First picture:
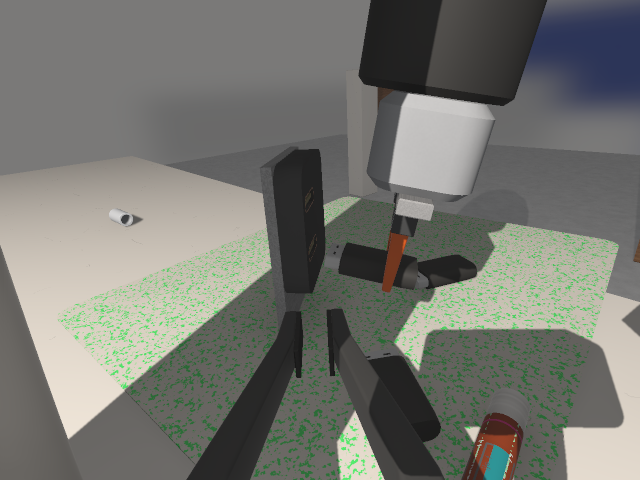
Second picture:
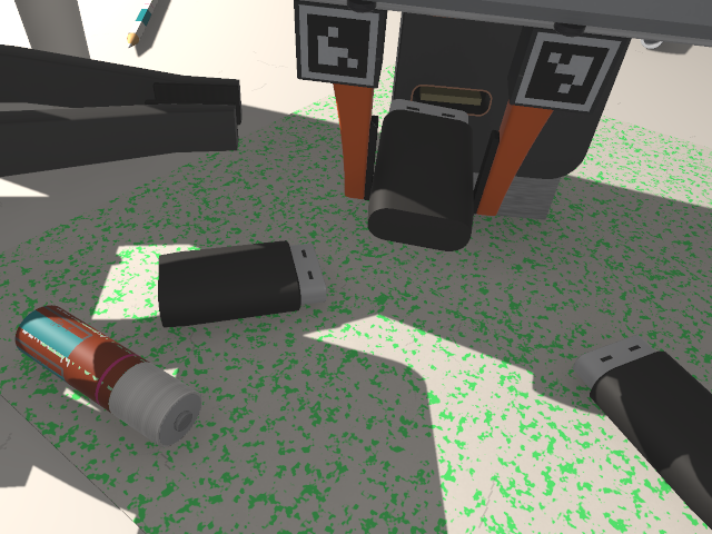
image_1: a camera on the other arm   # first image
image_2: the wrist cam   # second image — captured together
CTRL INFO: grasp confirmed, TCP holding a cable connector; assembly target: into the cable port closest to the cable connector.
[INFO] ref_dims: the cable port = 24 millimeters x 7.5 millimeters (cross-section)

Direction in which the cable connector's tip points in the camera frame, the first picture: [-0.97, -0.21, 0.13]
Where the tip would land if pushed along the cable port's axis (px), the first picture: (310, 254)
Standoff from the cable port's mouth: 9.8 mm
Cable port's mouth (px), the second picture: (451, 100)
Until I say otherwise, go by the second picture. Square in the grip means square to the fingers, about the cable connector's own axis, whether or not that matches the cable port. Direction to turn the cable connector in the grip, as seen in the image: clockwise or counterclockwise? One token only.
counterclockwise
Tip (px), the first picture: (328, 254)
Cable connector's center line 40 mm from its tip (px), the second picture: (420, 209)
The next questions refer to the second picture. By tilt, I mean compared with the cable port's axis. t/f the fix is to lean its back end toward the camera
true
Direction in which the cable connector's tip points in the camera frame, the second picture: [0.13, -0.78, 0.61]
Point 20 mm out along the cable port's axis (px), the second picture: (456, 129)
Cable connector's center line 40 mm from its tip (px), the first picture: (401, 270)
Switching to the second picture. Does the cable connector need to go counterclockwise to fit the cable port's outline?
Yes
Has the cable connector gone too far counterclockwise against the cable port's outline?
No
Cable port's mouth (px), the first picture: (312, 247)
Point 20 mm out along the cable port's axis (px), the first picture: (348, 247)
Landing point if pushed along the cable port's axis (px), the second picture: (427, 100)
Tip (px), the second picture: (428, 114)
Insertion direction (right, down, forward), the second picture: [0.06, -0.65, 0.76]
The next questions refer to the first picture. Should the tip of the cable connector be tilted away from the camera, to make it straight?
Yes
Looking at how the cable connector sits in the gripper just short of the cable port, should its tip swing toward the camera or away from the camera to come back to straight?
Its tip should swing 1.6° away from the camera.
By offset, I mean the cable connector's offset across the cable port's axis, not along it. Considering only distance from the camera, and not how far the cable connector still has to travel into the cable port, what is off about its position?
It is too close to the camera
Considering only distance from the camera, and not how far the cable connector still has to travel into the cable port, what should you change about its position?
Move it farther from the camera
